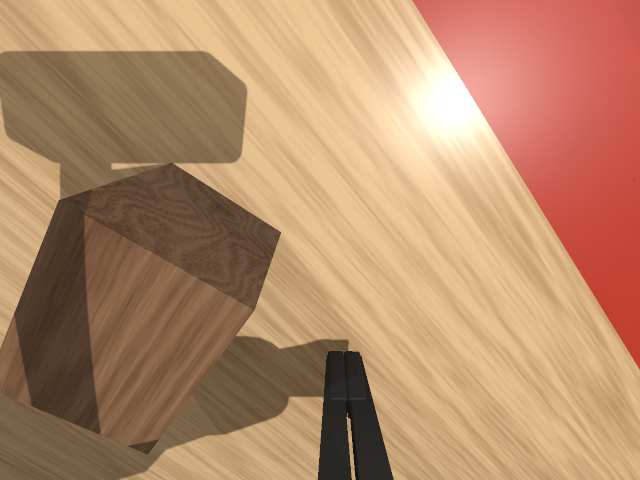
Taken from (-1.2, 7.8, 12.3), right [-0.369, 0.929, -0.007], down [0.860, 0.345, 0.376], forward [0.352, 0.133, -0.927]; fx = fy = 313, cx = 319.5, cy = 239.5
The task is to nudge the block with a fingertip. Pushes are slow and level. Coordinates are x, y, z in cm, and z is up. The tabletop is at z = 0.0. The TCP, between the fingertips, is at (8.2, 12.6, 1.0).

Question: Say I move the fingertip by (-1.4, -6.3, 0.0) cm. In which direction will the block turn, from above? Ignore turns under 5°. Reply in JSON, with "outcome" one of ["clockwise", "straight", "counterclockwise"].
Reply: {"outcome": "straight"}
